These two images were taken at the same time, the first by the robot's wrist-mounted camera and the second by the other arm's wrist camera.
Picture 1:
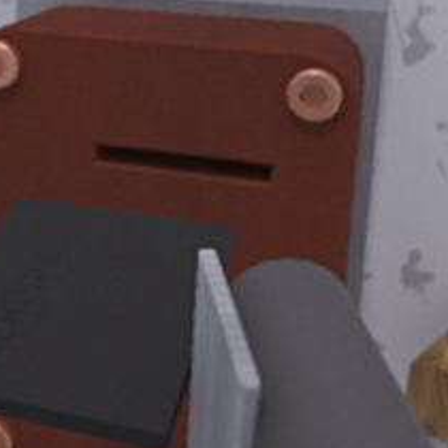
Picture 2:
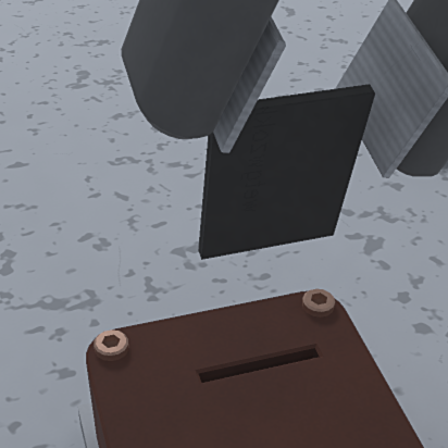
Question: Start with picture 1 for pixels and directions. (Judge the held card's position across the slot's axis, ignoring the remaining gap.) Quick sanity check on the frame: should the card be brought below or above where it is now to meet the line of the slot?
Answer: Below

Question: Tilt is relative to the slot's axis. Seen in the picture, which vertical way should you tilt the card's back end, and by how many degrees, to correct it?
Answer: Up, 10°

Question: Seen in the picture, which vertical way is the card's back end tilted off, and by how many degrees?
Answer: Down, 10°

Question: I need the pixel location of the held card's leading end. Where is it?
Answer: x=125, y=218

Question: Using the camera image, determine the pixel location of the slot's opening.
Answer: x=180, y=164

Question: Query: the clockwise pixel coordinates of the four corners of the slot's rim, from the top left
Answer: x=95, y=144, x=271, y=166, x=270, y=184, x=95, y=161

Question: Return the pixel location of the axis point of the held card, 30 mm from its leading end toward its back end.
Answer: x=27, y=395

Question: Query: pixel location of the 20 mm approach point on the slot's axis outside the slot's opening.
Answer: x=144, y=210

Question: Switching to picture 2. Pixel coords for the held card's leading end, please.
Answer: x=266, y=243

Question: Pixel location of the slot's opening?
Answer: x=259, y=363

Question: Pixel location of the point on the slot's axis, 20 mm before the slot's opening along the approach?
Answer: x=266, y=290

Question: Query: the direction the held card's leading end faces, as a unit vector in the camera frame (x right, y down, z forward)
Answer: [-0.09, 0.58, 0.81]

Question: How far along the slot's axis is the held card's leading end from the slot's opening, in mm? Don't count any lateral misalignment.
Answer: 29.3 mm

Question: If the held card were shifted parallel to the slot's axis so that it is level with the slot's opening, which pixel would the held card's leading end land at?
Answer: x=256, y=355

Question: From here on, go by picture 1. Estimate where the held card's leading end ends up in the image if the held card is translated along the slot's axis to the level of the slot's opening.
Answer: x=182, y=149
